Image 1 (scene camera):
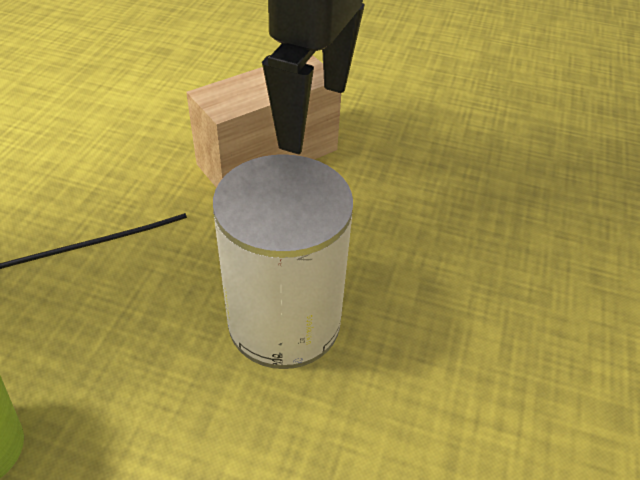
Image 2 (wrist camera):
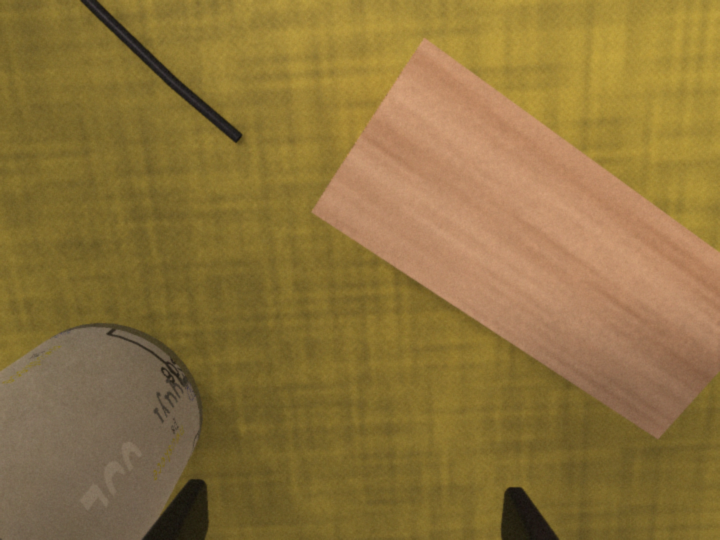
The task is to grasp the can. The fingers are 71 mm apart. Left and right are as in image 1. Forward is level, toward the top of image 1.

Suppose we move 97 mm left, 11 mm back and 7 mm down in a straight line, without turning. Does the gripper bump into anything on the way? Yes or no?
No
